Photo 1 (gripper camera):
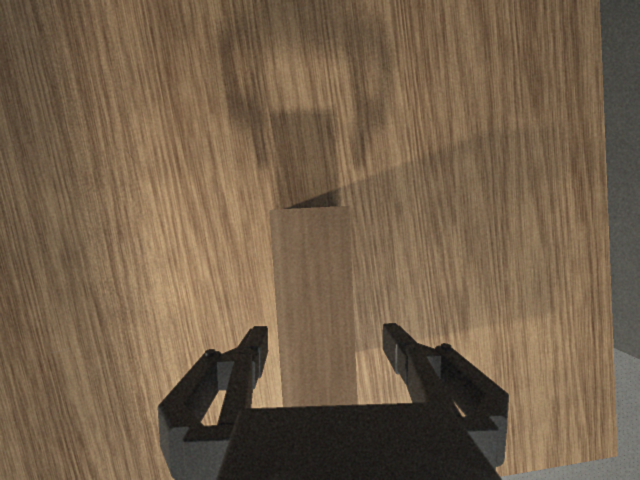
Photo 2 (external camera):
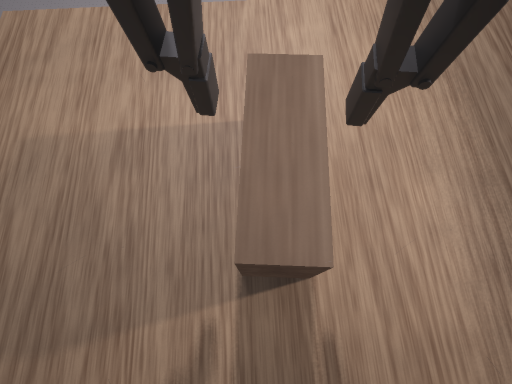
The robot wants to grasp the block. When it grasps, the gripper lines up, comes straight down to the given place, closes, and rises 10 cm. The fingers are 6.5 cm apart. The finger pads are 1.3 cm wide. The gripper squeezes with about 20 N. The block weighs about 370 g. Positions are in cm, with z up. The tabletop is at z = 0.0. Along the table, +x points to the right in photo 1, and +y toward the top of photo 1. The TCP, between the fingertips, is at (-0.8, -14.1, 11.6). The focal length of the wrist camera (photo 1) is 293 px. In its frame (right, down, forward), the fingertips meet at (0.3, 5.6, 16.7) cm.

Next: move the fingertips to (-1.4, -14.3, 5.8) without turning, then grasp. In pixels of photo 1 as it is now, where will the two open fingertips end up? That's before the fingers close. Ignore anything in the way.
(270, 308) and (355, 306)

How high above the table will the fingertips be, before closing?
5.8 cm

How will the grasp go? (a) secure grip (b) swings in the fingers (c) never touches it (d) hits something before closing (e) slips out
a

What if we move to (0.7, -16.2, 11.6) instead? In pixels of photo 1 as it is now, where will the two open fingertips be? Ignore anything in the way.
(296, 374) and (407, 371)

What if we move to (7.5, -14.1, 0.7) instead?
(371, 287) and (439, 286)

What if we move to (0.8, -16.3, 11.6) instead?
(297, 376) and (409, 373)

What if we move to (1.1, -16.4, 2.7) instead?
(304, 319) and (377, 317)

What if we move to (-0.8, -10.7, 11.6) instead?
(267, 279) and (383, 277)

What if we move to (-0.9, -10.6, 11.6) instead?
(265, 279) and (382, 277)

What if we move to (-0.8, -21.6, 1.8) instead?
(283, 371) and (353, 369)

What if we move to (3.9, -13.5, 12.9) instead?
(355, 336) and (476, 333)
